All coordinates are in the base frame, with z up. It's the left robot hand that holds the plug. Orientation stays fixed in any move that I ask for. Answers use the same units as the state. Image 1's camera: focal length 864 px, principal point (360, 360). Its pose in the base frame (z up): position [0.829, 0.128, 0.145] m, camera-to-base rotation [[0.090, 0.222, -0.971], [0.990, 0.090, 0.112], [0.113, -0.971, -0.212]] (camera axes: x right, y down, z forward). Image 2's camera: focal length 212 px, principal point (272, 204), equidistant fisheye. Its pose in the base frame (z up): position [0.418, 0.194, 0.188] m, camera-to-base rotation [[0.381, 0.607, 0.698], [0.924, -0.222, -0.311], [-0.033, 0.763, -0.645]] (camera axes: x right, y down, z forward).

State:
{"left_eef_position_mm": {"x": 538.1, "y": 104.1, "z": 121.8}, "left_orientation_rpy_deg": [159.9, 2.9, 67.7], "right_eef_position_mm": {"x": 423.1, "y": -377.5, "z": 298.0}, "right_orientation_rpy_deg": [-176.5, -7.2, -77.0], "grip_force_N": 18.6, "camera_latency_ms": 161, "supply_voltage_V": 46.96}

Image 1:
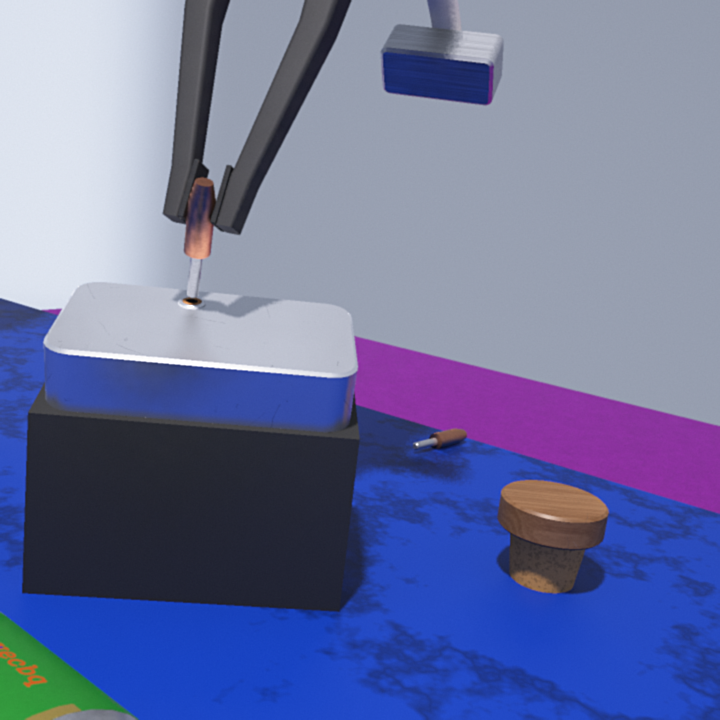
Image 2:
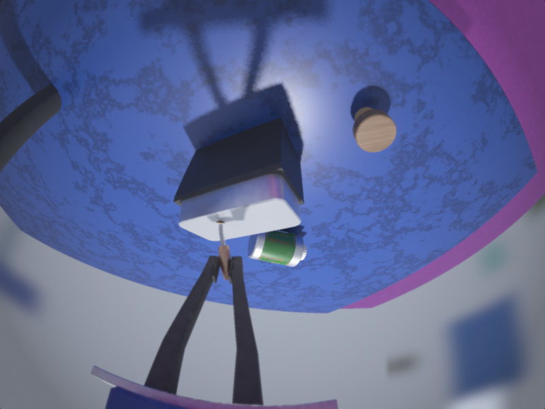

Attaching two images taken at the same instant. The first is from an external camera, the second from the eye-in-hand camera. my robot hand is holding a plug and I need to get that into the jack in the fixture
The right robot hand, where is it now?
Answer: {"x": 423.1, "y": -377.5, "z": 298.0}

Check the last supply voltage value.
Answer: 46.96 V
